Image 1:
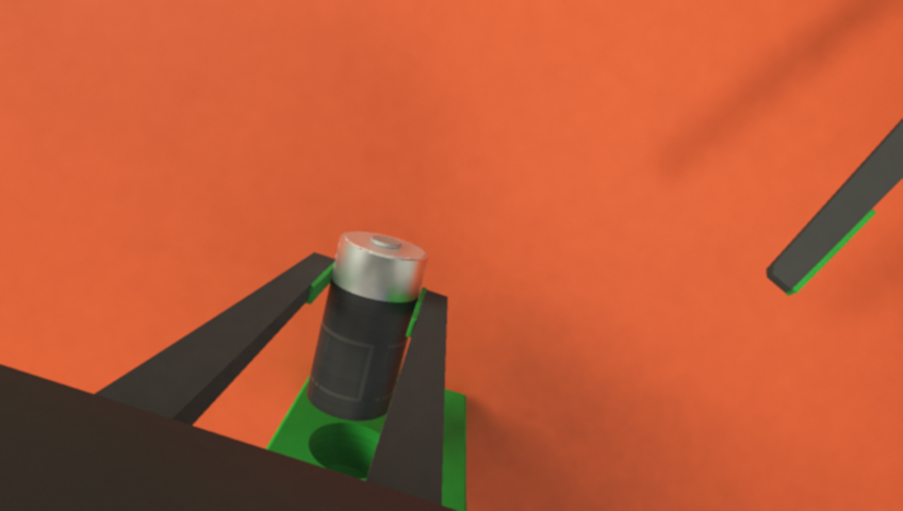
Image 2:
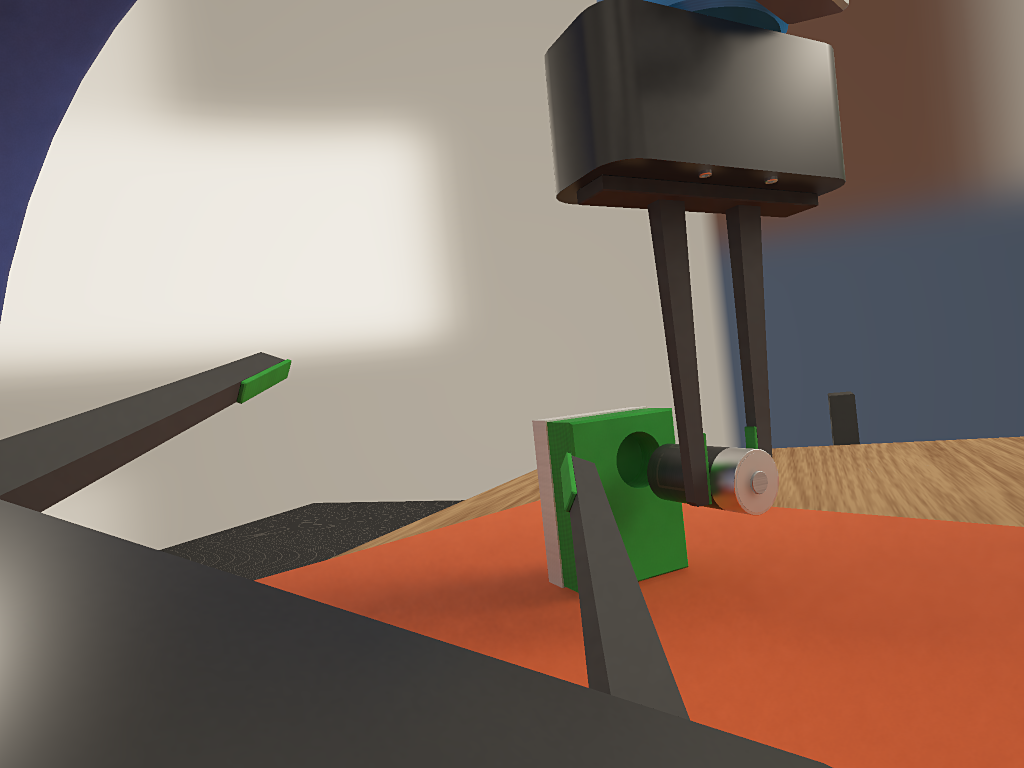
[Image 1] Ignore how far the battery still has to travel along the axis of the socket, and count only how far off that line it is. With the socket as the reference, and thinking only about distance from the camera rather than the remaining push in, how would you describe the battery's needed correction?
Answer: Closer to the camera
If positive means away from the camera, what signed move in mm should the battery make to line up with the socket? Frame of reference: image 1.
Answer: -5.8 mm
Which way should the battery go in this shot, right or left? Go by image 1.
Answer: It should go right.
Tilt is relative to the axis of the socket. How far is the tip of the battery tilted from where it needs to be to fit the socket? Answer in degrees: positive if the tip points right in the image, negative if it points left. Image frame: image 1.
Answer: +3°
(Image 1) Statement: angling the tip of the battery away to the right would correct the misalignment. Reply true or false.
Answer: false
